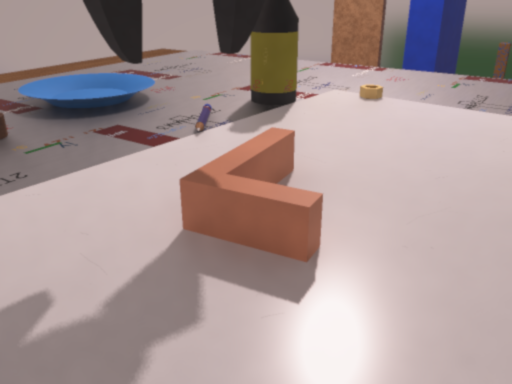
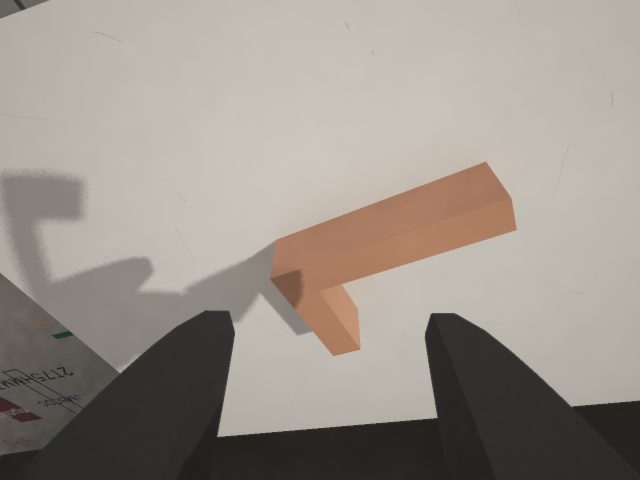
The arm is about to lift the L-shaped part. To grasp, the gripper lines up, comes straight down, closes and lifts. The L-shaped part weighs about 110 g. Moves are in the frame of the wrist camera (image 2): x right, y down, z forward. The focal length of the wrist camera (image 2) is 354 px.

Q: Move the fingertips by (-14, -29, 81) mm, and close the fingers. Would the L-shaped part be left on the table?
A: Yes

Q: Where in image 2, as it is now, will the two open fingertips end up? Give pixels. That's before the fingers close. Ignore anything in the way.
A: (242, 236) and (357, 236)
